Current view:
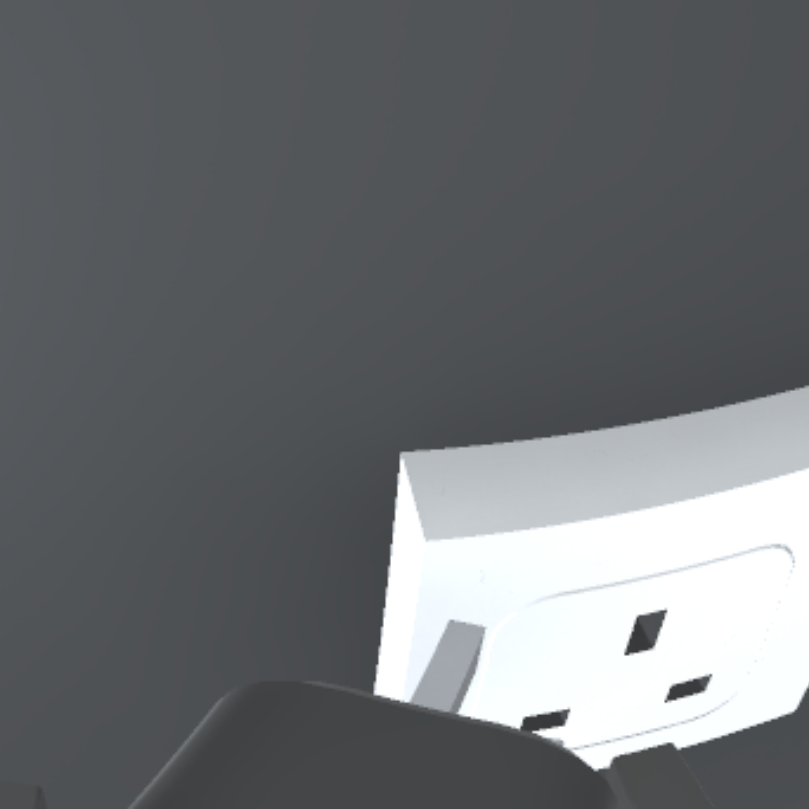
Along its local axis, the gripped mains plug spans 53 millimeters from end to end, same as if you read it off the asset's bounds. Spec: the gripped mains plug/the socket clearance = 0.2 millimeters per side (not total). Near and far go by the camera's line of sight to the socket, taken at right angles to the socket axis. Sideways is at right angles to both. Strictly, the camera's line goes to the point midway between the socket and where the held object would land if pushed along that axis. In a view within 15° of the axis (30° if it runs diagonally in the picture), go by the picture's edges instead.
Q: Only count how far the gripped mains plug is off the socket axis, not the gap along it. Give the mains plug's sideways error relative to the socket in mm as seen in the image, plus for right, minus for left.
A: -21 mm
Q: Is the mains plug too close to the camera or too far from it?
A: Too close
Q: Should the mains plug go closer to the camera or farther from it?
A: Farther
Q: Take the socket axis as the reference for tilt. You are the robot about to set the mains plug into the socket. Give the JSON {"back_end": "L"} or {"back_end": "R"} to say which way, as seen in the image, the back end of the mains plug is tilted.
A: {"back_end": "L"}
